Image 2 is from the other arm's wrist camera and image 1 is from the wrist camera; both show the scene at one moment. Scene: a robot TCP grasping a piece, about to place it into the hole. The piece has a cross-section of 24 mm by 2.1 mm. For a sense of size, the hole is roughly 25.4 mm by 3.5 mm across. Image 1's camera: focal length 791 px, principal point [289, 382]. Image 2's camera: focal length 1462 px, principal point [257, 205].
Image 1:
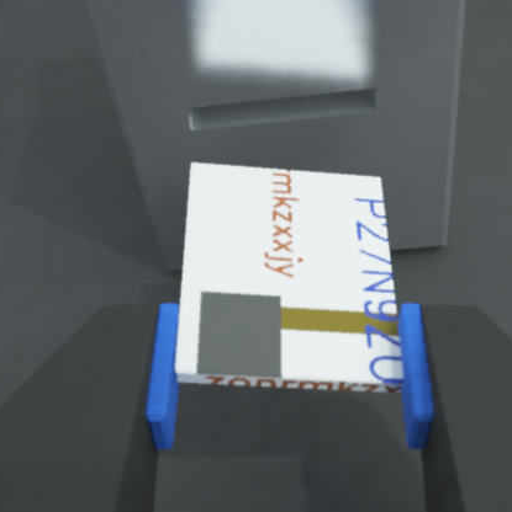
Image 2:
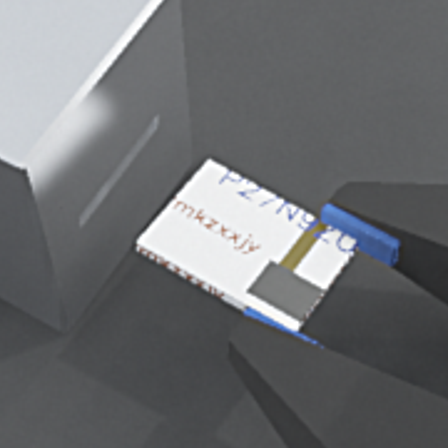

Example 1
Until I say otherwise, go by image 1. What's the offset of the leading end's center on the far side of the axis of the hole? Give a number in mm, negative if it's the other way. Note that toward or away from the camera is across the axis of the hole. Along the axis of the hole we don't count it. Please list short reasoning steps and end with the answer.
Image 1: leading end at [286, 175], hole at [282, 109]
Image 2: leading end at [173, 203], hole at [119, 170]
Let g be the gap along the axis, d the offset away from image 1's camera, and s the offset to the right in image 1
s ≈ 0.2 mm
In image 1 it looks 8.0 mm out along the axis: 0.57 g + 0.83 d = 8.0
In image 2 it looks 11.2 mm out along the axis: 0.93 g + 0.31 d + 0.18 s = 11.2
Solving: g = 11.4 mm, d = 1.8 mm
Final answer: +1.8

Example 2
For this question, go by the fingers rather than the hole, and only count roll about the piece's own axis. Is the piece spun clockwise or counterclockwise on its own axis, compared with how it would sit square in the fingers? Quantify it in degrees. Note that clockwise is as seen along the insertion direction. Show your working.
Across its leading end, its midline runs from [191, 168] to [378, 182]
Square in the fingers, that would run from [191, 176] to [380, 174]
So it's rolled about 7° clockwise
Final answer: 7° clockwise

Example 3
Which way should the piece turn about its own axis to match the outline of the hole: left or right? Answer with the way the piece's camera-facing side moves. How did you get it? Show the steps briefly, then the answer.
Across its leading end, its midline runs from [191, 168] to [378, 182]
Matched to the hole, that would run from [193, 184] to [380, 166]
So it's rolled about 12° right
Final answer: left

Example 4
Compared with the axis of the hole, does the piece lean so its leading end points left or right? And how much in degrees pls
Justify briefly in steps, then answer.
Leading end at [286, 175]
30 mm back along its center line: [290, 367]
If it were straight, that would be at [291, 360]
The difference has a component of 1.7 px left
At about 9.46 px/mm, that's 1.7 / 9.46 = 0.2 mm
Its tail end leans asin(0.2 / 30) = 0° that way
Final answer: 0°

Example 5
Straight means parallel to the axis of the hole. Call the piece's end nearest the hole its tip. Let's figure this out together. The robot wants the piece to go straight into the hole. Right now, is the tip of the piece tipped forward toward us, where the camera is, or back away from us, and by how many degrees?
Forward toward us, 2 degrees.
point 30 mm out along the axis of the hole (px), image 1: [286, 270]
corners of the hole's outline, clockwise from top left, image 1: [186, 108], [377, 88], [377, 111], [191, 130]
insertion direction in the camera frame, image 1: [-0.02, -0.80, 0.59]
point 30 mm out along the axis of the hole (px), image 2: [262, 244]
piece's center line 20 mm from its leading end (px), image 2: [267, 256]
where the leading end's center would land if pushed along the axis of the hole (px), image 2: [120, 176]
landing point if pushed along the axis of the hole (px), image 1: [284, 122]
